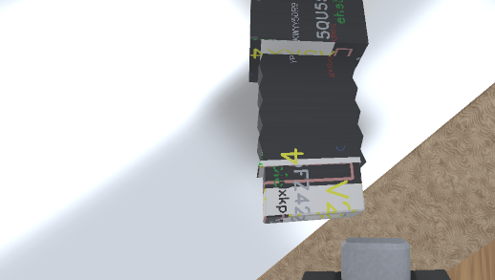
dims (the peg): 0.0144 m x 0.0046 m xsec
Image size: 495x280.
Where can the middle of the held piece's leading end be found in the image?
(313, 217)
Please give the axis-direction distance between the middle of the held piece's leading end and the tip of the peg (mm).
7 mm
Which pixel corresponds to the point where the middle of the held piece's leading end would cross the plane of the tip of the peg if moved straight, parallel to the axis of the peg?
(313, 251)
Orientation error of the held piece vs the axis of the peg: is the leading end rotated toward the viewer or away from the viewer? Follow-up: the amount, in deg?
Toward, 26°
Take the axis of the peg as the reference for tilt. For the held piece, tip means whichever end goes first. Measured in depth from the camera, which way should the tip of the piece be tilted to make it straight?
Away from the camera
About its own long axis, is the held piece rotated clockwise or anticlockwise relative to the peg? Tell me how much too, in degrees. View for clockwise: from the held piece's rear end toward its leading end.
Anticlockwise, 19°
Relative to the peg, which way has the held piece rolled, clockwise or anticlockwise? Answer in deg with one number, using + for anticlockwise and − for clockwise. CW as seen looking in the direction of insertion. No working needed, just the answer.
19
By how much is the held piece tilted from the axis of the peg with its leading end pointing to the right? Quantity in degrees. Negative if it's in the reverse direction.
4
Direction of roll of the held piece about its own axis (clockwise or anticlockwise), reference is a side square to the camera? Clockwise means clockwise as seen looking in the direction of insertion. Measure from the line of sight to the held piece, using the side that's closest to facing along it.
Anticlockwise
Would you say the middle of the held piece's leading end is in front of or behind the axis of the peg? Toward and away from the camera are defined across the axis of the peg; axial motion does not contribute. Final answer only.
In front
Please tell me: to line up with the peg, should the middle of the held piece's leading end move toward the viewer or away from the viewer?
Away
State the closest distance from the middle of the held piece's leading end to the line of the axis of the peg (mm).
13 mm
